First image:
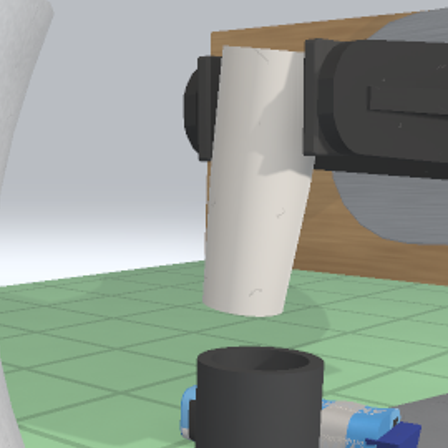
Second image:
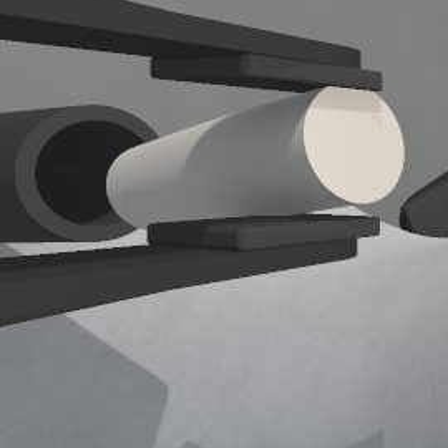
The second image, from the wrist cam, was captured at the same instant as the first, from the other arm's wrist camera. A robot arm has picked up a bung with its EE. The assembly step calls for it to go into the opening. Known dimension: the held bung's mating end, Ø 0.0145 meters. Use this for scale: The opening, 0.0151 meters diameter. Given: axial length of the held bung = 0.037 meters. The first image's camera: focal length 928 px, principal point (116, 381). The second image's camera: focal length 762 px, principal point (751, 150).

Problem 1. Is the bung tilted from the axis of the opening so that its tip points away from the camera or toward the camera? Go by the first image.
Away

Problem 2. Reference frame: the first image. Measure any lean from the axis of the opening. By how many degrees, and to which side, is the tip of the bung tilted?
5.6° to the left
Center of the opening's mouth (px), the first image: (260, 359)
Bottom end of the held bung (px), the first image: (242, 305)
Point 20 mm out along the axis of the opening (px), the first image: (266, 228)
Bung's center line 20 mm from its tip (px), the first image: (261, 172)
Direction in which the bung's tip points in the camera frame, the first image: [-0.09, 0.94, 0.33]
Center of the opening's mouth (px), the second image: (99, 173)
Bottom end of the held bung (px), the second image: (155, 187)
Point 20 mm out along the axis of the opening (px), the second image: (200, 168)
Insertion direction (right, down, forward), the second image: [-0.95, 0.04, 0.32]
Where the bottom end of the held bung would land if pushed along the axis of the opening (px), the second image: (114, 189)
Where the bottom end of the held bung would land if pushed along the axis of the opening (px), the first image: (240, 358)

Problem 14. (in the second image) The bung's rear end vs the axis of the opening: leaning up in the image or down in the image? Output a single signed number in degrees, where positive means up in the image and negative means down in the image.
+7.2

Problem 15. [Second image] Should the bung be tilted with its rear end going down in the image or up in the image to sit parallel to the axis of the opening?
Down

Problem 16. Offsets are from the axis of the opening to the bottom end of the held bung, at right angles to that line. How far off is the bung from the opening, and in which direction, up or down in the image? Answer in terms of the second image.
2.4 mm down

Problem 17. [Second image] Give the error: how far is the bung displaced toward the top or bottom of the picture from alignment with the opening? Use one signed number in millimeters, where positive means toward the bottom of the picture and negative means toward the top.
+2.4 mm
